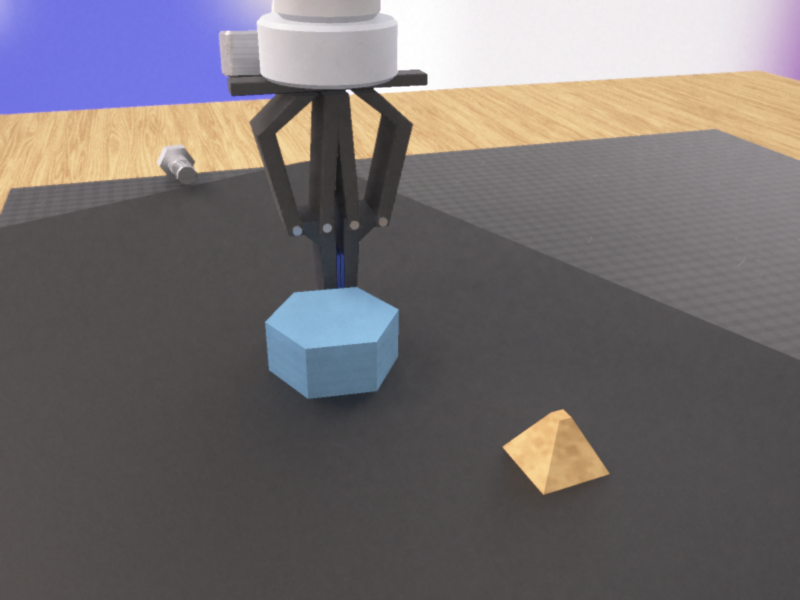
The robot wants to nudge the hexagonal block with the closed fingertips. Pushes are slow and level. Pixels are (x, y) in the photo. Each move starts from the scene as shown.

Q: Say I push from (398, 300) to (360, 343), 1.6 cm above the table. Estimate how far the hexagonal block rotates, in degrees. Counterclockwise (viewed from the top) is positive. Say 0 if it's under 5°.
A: -32

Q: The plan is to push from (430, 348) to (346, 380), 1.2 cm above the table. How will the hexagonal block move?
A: It slides, and turns clockwise by about 30° (seen from above).

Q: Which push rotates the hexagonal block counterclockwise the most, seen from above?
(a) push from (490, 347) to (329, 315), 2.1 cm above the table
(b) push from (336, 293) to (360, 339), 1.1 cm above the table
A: (a)
